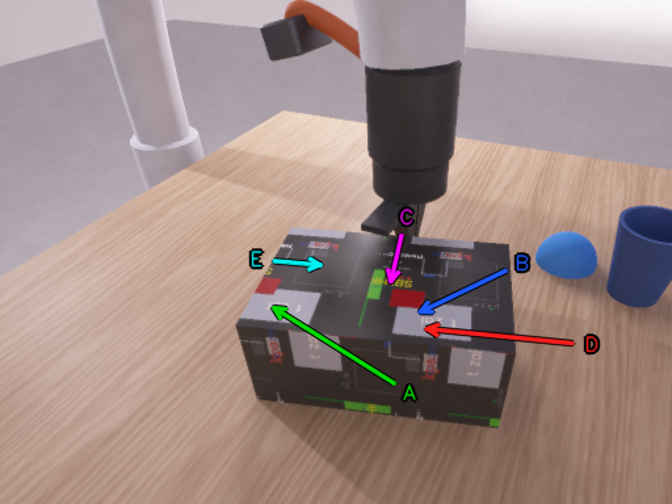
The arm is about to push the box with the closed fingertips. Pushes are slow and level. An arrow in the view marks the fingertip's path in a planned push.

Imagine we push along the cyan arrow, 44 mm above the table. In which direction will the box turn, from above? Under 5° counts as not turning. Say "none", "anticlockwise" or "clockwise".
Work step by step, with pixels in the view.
The push goes from (274, 261) to (320, 264).
In the view, it goes mostly right.
The center of mass is at (386, 319). Projected to the push's height, it's at (386, 311).
The push's line passes above the center of mass.
Pushing right, above the center of mass, turns it clockwise.
Answer: clockwise
